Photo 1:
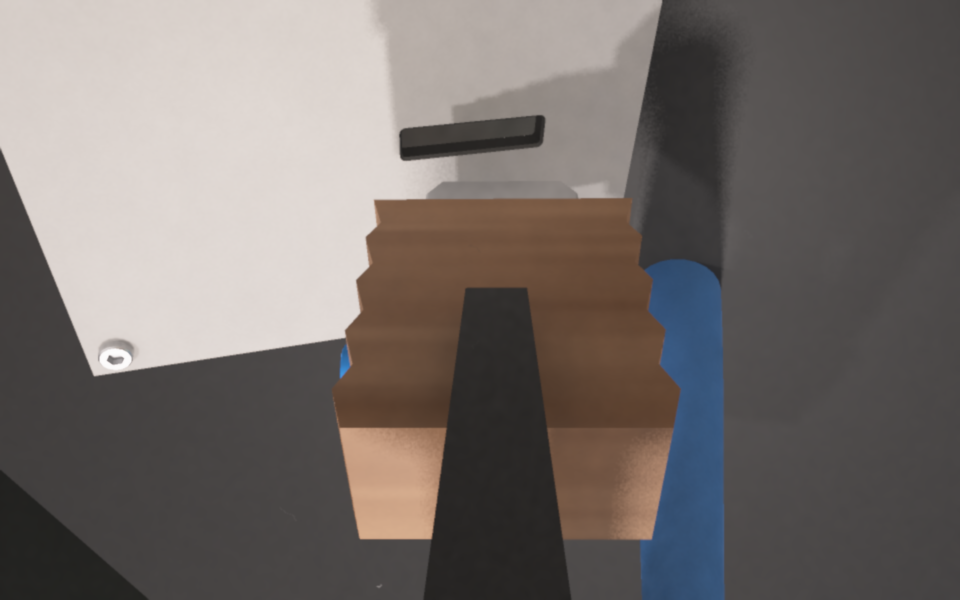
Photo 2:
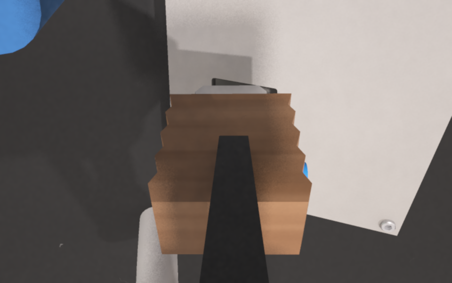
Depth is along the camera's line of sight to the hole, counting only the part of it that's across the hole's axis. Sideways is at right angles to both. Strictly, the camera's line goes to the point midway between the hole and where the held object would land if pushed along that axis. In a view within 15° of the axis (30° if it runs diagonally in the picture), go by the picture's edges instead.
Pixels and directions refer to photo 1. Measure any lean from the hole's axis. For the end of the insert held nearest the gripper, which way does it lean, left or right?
left
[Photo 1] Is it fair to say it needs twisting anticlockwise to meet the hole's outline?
No
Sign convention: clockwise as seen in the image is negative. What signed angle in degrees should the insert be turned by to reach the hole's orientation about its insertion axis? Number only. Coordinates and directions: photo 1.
-2.9
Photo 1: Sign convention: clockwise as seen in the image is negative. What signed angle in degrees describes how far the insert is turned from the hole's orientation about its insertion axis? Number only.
2.9
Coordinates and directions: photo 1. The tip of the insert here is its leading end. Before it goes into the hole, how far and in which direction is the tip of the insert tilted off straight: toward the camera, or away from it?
9.9° away from the camera
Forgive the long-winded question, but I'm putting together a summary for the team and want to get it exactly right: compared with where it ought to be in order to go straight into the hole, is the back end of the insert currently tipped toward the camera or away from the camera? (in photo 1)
Toward
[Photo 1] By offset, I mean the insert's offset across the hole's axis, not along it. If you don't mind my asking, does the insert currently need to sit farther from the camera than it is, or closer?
closer
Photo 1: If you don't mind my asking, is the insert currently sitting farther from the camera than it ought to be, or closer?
farther
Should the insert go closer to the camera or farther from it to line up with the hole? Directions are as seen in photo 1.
Closer
